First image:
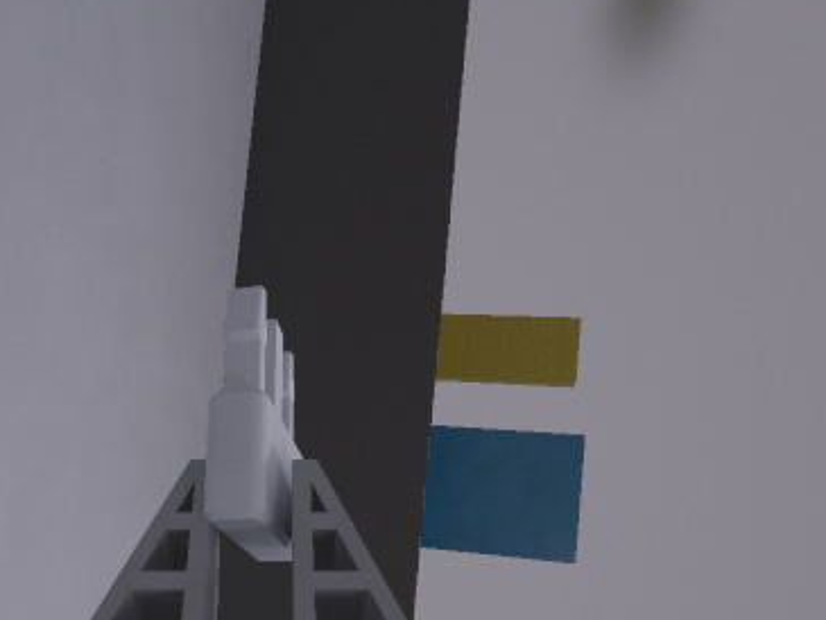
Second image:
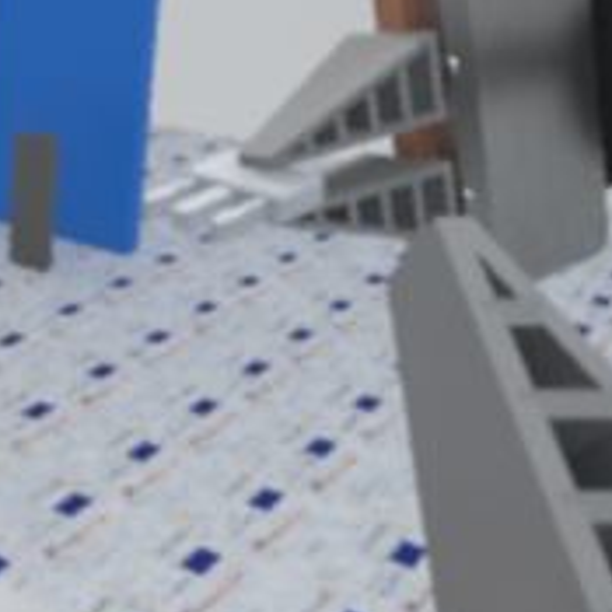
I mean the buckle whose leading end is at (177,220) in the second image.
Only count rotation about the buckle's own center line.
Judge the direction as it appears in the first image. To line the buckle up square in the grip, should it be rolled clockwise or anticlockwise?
clockwise

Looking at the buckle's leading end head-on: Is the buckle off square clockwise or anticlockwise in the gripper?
clockwise

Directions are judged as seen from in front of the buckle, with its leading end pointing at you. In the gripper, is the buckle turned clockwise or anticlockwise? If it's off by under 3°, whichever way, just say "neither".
clockwise

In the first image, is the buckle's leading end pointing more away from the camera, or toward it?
away
